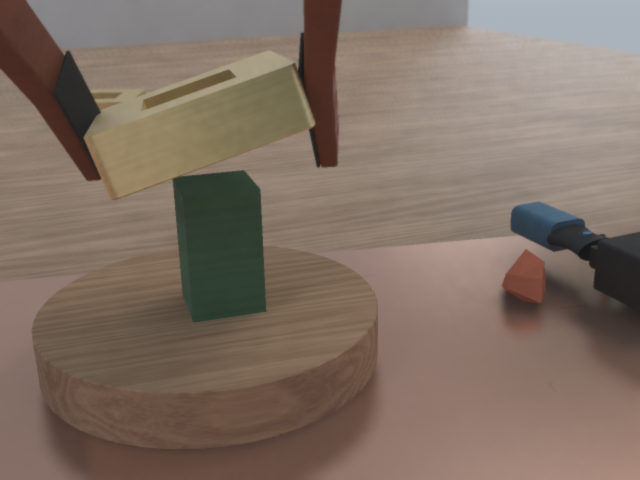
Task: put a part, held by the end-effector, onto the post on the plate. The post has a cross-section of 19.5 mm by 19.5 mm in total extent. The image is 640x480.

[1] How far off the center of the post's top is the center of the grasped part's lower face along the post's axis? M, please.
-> 0.0110 m
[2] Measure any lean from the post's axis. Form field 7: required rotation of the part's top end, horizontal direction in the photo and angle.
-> Right, 16.8°
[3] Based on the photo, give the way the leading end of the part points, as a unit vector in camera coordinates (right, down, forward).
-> [0.31, 0.89, 0.32]
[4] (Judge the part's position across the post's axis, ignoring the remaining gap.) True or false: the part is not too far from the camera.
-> True
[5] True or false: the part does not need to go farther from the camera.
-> False
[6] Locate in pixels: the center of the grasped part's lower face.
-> (209, 145)
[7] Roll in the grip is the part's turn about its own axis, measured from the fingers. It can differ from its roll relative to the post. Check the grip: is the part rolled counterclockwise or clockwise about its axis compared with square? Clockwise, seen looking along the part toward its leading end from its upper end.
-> counterclockwise
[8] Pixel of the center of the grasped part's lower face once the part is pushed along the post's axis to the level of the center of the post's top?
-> (212, 187)
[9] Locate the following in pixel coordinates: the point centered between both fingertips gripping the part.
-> (212, 152)
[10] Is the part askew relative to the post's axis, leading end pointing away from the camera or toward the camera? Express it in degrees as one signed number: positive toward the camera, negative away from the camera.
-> 2.8
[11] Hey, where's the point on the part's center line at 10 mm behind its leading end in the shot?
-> (194, 107)
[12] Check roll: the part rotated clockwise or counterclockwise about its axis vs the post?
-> clockwise
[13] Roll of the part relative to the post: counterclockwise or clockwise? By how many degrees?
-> clockwise, 6.1 deg
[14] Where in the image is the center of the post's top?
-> (215, 183)
